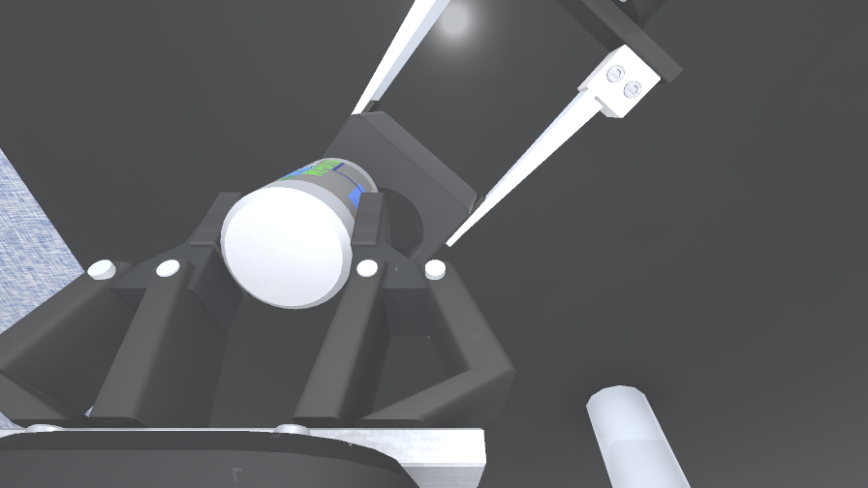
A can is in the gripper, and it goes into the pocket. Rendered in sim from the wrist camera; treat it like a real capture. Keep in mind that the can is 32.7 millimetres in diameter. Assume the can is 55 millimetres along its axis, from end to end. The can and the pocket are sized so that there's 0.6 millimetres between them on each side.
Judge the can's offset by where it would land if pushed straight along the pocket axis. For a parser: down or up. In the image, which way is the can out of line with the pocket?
up

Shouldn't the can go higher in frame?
No

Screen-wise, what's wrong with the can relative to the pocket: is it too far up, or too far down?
It's too far up on the screen.

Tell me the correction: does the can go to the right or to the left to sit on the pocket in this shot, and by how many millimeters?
To the right, 15.3 millimeters

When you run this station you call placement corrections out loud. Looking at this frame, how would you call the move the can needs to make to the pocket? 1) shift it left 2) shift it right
2

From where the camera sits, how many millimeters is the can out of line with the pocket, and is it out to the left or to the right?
15.3 mm, to the left

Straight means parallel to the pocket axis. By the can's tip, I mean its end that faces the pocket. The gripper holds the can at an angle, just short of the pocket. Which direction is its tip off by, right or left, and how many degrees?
Left, 11.5 degrees

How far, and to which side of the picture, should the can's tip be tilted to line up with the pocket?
11.5° to the right
